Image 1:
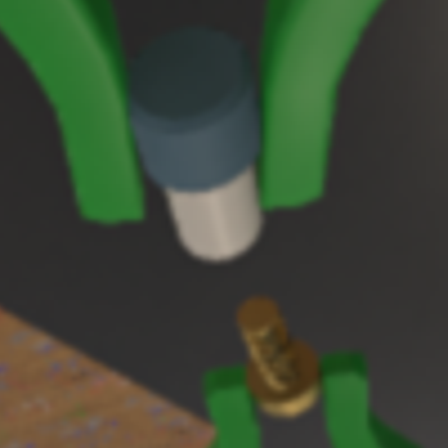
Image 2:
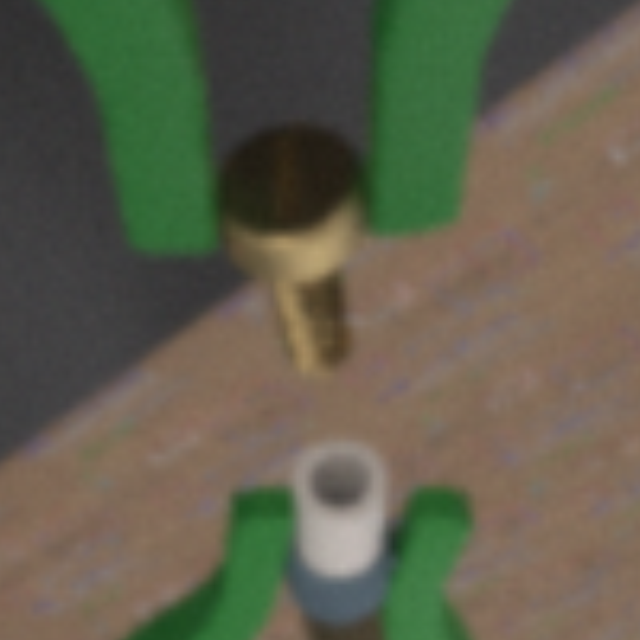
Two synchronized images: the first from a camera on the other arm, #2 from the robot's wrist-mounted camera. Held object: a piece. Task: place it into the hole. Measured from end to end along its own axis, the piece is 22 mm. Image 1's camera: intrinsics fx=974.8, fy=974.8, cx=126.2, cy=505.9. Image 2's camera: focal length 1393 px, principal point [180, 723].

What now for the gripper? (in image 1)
Swing the piece's tail end 6° left, pivoting on its tip. Shift the piece 2.1 mm left and 0.6 mm towards the camera. Then guide it straight in.
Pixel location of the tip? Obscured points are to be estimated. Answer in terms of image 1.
[257, 314]
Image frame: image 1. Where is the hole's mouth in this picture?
[220, 223]
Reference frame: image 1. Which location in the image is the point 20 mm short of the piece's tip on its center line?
[284, 377]
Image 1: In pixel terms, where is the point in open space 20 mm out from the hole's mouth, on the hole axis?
[241, 310]
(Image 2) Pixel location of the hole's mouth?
[340, 480]
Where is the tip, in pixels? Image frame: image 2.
[319, 347]
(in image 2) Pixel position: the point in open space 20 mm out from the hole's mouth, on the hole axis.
[342, 373]
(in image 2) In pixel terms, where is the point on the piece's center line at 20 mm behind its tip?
[290, 199]
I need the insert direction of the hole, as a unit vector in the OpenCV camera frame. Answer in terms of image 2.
[0.10, 0.32, 0.94]
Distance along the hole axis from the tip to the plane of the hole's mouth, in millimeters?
23.1 mm
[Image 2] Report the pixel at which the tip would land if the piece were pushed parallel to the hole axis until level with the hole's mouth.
[320, 475]
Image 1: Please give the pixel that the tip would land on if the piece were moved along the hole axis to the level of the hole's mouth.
[236, 214]
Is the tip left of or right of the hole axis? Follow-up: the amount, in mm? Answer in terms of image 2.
left, 2.0 mm
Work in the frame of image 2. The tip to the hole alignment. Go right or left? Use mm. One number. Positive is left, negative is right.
-2.0
